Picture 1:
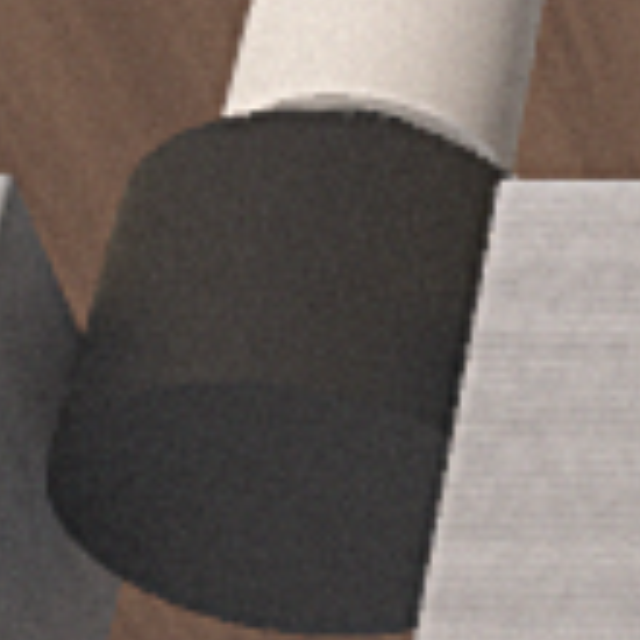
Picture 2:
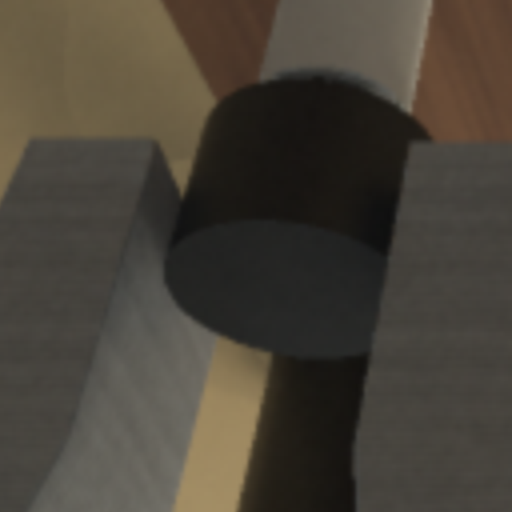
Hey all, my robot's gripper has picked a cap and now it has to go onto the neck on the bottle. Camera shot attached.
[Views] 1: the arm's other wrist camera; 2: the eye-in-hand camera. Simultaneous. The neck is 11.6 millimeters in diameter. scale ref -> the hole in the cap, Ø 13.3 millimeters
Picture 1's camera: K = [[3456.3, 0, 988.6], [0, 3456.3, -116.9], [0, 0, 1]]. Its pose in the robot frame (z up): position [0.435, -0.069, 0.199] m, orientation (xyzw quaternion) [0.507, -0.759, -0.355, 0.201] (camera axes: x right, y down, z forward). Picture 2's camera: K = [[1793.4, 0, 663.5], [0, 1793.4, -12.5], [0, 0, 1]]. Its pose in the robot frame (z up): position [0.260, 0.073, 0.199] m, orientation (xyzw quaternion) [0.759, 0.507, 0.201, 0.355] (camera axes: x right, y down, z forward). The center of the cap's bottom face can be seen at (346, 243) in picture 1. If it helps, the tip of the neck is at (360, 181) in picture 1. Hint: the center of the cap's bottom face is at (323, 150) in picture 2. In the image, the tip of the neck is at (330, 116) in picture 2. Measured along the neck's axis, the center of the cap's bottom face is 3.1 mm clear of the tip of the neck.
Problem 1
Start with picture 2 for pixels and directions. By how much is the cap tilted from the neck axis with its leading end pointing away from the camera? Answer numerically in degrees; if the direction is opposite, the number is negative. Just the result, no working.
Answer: 0

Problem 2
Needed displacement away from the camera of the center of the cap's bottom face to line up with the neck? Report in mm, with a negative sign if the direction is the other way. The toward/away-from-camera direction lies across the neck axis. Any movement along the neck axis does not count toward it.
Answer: 0

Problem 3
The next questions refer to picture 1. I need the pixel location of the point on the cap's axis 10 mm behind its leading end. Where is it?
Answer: (299, 461)

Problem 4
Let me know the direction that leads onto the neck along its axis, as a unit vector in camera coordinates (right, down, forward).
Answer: [0.05, -0.74, 0.67]

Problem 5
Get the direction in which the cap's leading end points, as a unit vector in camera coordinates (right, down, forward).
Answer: [0.05, -0.74, 0.67]

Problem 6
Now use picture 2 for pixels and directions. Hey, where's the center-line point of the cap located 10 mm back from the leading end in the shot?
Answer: (297, 264)

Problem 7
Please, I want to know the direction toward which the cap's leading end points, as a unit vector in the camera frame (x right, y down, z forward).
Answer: [0.06, -0.74, 0.67]

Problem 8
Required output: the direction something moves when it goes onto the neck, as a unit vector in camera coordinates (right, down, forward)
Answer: [0.05, -0.74, 0.67]

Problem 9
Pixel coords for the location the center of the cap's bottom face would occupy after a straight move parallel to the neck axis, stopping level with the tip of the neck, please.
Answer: (330, 117)

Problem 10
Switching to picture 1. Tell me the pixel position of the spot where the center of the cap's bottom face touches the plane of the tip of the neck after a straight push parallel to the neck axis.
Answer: (360, 180)
